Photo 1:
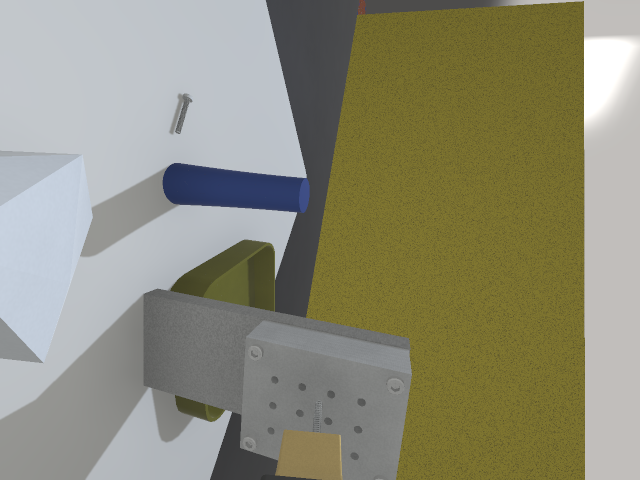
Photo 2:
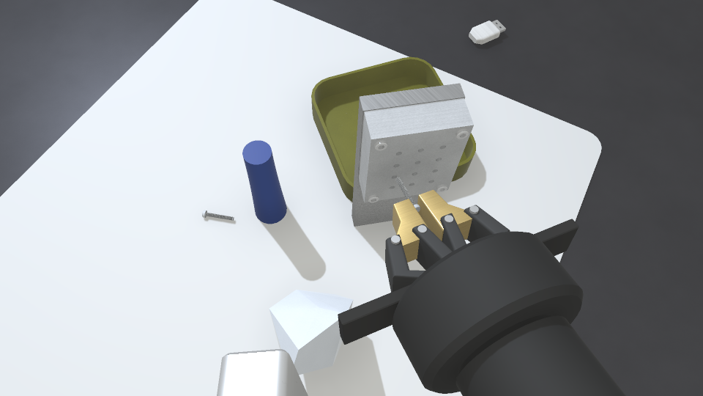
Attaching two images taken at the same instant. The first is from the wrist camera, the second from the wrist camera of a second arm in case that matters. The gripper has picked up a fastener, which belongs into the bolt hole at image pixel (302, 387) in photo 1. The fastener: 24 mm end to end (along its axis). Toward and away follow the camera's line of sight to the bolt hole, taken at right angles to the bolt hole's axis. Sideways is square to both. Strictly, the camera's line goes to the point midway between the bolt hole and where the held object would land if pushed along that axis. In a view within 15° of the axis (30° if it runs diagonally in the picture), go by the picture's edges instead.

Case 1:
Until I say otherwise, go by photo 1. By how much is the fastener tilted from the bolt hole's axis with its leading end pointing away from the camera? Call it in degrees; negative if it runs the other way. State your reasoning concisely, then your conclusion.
Leading end at (319, 402)
10 mm back along its center line: (316, 426)
If it were straight, that would be at (312, 422)
The difference has a component of 2.9 px further from the camera
At about 2.35 px/mm, that's 2.9 / 2.35 = 1.2 mm
Its tail end leans asin(1.2 / 10) = 7° that way, so its leading end points nearer to the camera
Final answer: -7
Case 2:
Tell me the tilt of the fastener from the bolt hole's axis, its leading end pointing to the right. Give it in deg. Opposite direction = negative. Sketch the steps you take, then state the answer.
Leading end at (319, 402)
10 mm back along its center line: (316, 426)
If it were straight, that would be at (312, 422)
The difference has a component of 6.0 px to the right
At about 2.85 px/mm, that's 6.0 / 2.85 = 2.1 mm
Its tail end leans asin(2.1 / 10) = 12° that way, so its leading end points to the left
Final answer: -12
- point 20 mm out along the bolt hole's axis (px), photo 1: (285, 422)
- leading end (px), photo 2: (397, 178)
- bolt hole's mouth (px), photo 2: (394, 177)
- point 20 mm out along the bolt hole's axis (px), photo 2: (401, 206)
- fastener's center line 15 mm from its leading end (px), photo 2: (408, 197)
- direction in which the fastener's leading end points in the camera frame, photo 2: [-0.35, -0.73, 0.58]
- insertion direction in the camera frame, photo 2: [-0.18, -0.87, 0.46]
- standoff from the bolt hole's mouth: 6.8 mm
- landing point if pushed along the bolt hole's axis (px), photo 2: (395, 169)
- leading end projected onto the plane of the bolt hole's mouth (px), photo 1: (323, 391)
